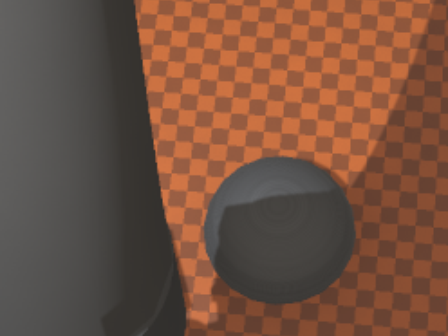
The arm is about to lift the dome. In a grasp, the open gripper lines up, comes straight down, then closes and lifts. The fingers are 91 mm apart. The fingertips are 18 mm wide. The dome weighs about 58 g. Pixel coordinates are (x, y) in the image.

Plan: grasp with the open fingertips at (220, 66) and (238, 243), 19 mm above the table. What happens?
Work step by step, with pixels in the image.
Way in: a finger hits the dome at (256, 233).
Answer: A finger hits the dome on the way in.
